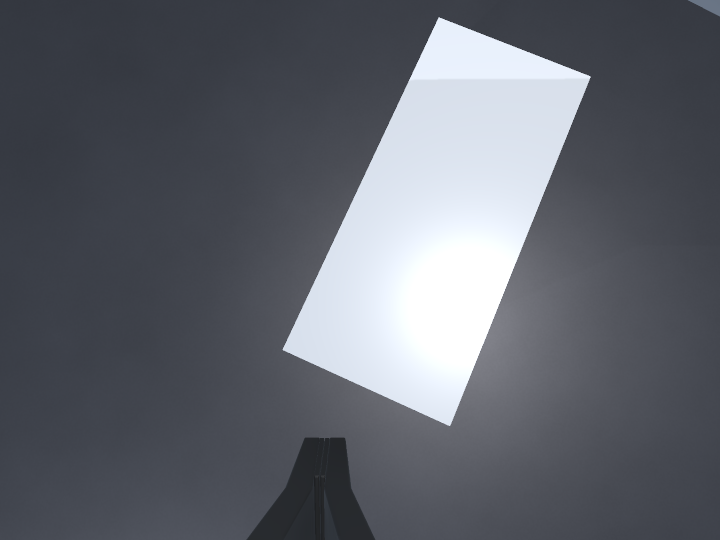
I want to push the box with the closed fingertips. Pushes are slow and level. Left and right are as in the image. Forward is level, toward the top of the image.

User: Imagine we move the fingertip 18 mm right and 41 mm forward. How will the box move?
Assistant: It slides along with almost no turn.

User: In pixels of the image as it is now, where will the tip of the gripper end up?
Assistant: [391, 322]

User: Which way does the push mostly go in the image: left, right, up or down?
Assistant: up

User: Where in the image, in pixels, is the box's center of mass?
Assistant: [423, 253]

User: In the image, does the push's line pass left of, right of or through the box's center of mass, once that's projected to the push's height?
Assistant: Through it

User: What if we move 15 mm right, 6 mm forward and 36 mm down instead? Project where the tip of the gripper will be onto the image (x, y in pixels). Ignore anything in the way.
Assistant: [379, 441]

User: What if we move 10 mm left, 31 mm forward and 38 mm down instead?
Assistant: [303, 363]
